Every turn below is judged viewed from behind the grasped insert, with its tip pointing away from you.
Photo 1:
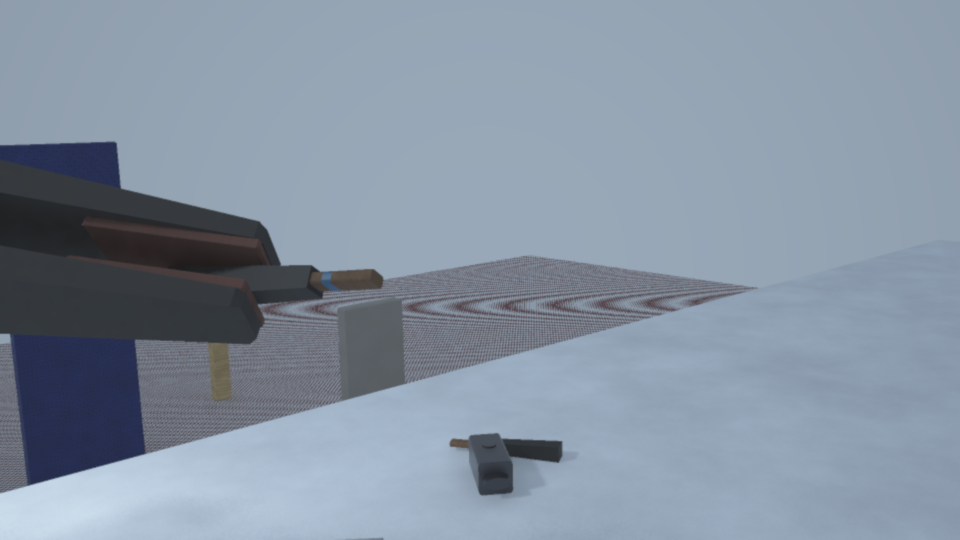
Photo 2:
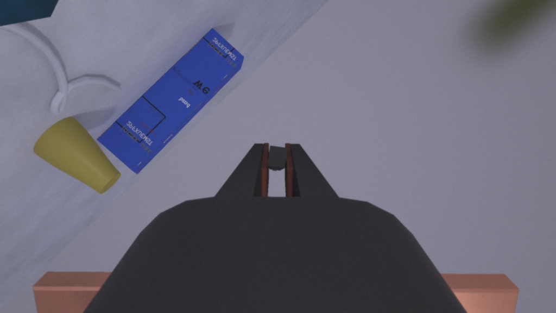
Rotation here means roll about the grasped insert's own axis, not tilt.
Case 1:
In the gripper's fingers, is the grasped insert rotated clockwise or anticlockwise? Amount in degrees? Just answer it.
clockwise, 7°
